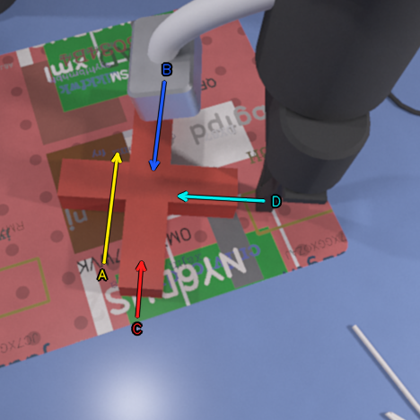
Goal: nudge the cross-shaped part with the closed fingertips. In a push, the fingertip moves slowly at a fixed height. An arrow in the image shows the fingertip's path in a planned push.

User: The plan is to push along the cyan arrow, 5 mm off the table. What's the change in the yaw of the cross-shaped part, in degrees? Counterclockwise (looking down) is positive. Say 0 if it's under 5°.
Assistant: 0
